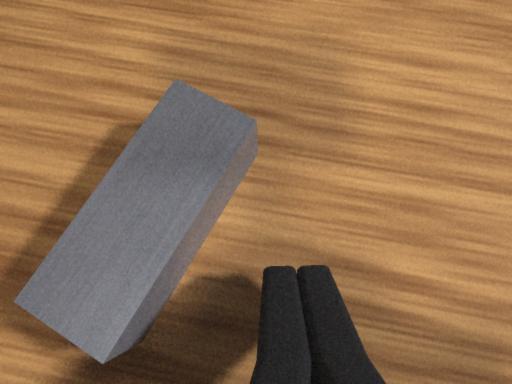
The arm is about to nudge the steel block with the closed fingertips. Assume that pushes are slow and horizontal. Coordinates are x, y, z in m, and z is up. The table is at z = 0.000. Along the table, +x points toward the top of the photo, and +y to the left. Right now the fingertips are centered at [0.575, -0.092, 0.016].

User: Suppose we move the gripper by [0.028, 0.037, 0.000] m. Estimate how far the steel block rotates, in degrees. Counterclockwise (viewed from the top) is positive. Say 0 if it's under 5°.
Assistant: 26

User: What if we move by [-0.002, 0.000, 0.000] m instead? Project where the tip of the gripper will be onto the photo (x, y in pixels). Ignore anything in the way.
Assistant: [295, 301]
